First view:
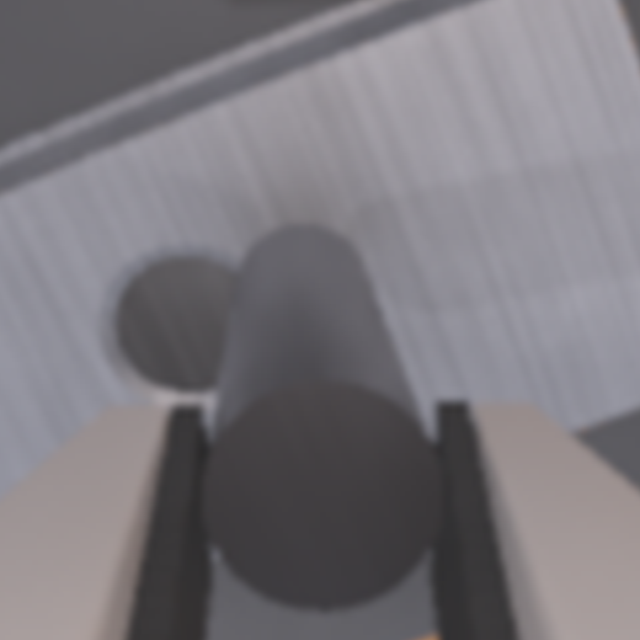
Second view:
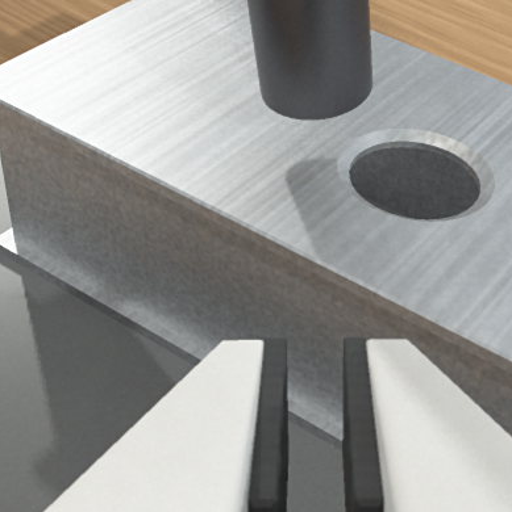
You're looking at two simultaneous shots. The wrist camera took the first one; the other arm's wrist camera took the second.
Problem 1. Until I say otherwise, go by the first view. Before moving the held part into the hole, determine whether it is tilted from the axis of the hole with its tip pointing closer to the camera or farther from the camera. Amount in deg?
11 degrees farther
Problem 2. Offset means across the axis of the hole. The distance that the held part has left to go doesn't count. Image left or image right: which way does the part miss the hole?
Image right
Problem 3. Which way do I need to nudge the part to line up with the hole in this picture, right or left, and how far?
Left, 14.0 mm
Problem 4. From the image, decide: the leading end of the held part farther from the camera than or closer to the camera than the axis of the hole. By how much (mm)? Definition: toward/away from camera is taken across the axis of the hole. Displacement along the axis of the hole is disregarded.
10.8 mm closer
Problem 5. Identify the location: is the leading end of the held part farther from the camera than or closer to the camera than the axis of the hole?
closer
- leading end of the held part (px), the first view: (302, 289)
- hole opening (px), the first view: (187, 329)
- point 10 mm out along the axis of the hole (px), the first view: (181, 358)
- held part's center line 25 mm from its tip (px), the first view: (306, 327)
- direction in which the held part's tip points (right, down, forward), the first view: [-0.03, -0.25, 0.97]
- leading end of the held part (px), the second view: (316, 85)
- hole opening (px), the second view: (416, 172)
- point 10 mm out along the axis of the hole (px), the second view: (427, 114)
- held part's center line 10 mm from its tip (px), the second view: (310, 25)
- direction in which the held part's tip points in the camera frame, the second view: [0.08, 0.64, 0.77]
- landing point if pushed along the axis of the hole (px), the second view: (311, 135)
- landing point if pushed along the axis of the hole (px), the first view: (303, 266)
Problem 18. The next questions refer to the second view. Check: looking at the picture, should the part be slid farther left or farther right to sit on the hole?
Farther right
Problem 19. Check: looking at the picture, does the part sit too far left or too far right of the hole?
Too far left
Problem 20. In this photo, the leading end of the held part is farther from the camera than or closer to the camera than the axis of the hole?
farther
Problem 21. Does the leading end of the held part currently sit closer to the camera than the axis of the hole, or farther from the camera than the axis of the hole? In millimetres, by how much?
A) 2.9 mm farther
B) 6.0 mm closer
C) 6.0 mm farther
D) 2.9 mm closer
C
